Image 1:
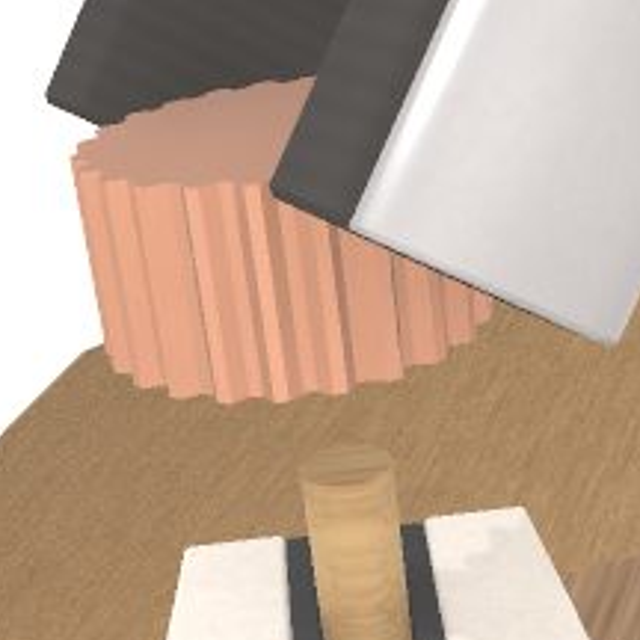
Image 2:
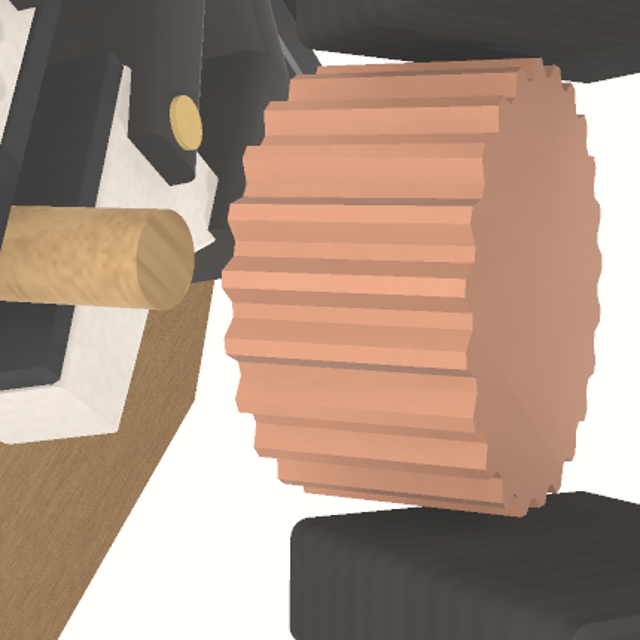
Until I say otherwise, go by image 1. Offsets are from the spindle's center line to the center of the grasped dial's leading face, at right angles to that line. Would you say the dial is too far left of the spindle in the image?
Yes

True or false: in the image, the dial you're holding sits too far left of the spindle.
True
